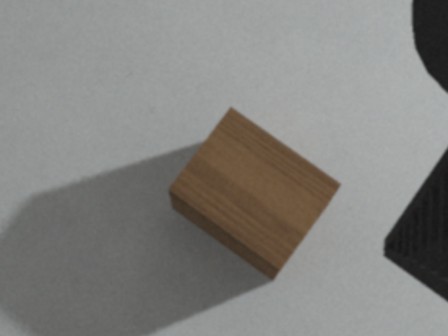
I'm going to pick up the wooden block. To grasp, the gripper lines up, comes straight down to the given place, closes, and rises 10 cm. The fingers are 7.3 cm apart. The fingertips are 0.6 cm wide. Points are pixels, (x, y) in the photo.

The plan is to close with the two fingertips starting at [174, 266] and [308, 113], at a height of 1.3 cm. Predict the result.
It's held firmly, and lifts cleanly.
